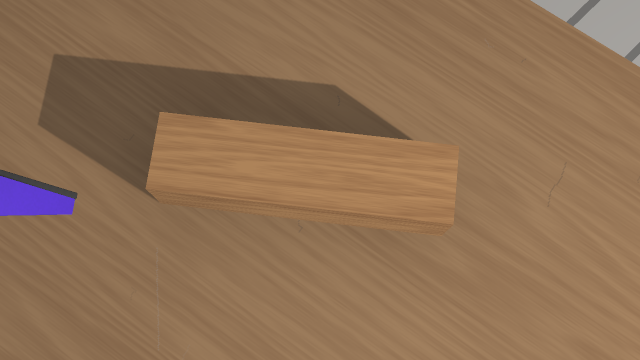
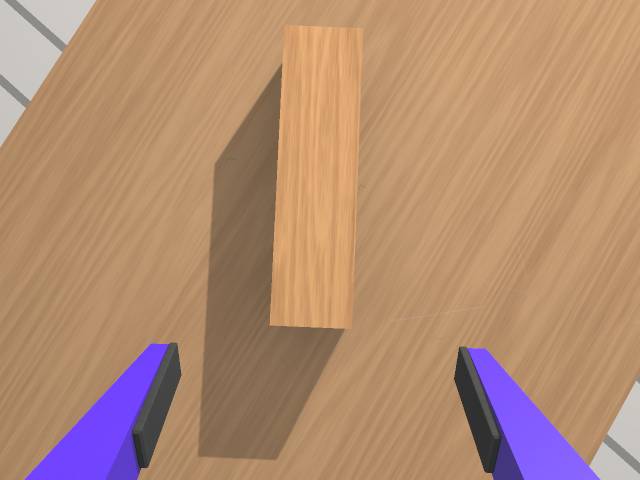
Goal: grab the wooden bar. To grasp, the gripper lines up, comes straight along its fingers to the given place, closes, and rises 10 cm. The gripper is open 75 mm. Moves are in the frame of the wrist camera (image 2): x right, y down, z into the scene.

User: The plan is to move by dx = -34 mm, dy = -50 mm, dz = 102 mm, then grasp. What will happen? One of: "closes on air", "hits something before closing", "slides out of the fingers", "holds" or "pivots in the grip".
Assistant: hits something before closing

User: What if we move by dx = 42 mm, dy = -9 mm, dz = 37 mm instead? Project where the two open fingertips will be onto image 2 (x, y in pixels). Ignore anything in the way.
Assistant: [331, 307] and [550, 310]

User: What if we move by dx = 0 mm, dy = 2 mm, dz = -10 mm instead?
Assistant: [169, 375] and [466, 380]
